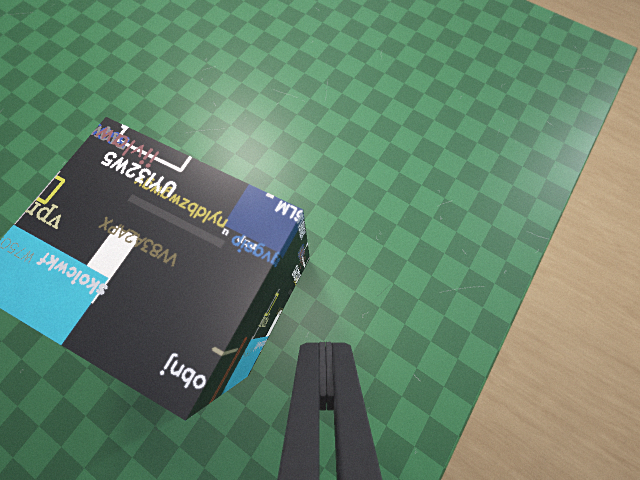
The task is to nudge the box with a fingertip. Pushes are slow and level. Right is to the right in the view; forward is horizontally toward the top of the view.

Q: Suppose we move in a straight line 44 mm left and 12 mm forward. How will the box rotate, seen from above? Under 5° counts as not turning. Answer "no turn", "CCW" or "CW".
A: CW
